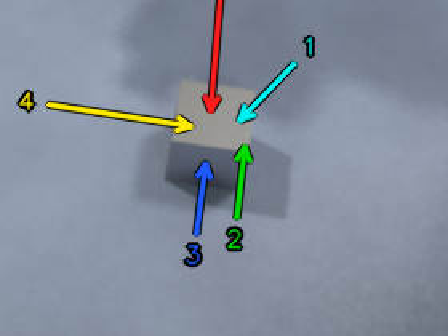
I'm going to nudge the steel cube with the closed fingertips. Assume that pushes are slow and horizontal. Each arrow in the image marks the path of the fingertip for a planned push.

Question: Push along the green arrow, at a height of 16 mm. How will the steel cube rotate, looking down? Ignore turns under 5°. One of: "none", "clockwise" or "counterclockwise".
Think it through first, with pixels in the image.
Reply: The push goes from (237, 217) to (244, 147).
In the image, it goes mostly up.
The center of mass is at (209, 136). Projected to the push's height, it's at (211, 128).
The push's line passes right of the center of mass.
Pushing up, right of the center of mass, turns it counterclockwise.
Answer: counterclockwise
